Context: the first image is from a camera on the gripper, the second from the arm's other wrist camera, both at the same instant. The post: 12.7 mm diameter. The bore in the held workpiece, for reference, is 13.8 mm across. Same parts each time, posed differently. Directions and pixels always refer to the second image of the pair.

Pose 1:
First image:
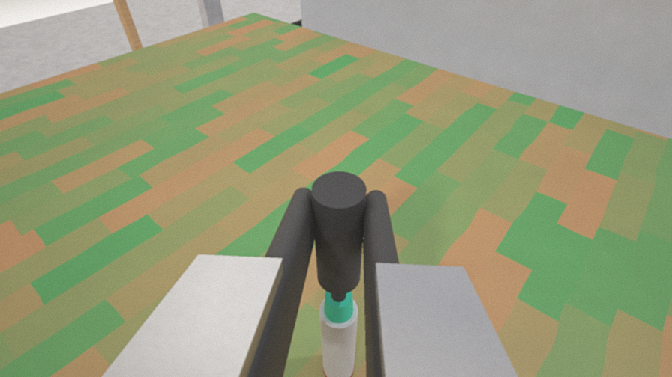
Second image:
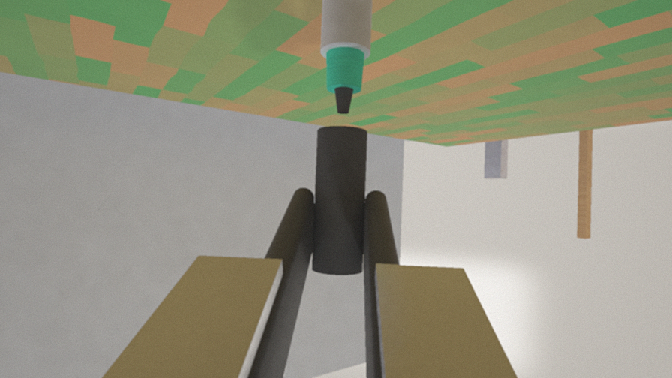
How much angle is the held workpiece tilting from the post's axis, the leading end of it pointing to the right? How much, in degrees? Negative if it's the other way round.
0.0
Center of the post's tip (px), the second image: [343, 112]
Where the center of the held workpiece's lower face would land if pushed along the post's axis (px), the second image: [343, 112]

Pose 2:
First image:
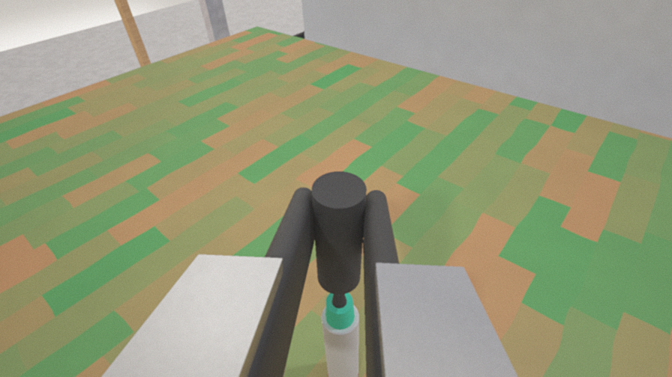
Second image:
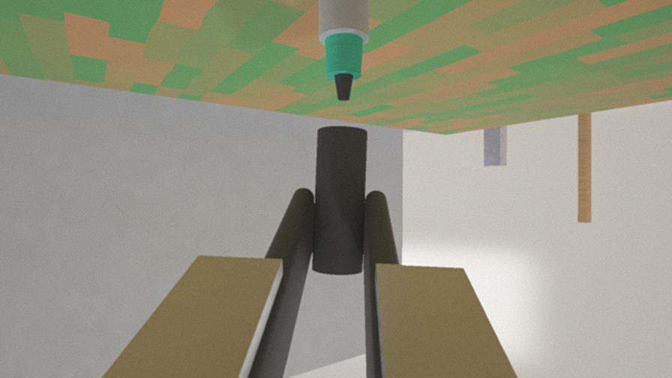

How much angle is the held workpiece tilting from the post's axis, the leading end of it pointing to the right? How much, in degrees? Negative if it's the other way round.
1.9
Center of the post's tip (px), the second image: [343, 99]
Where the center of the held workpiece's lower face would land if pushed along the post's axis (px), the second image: [342, 99]

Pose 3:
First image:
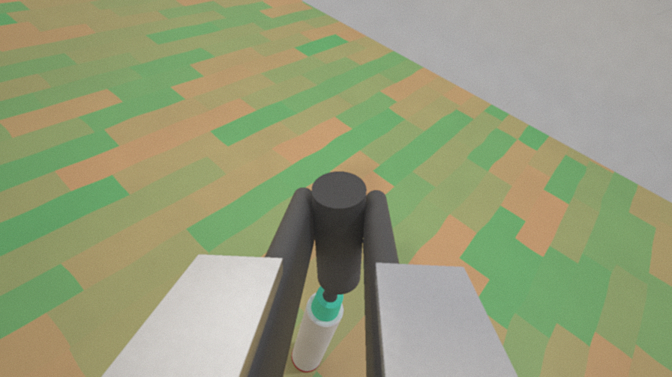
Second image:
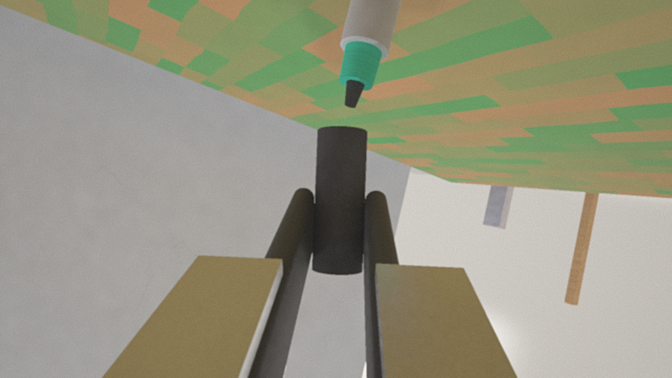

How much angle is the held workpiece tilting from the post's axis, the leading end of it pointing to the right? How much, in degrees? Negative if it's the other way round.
-11.7
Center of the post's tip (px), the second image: [350, 105]
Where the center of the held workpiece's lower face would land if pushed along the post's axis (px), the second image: [348, 105]
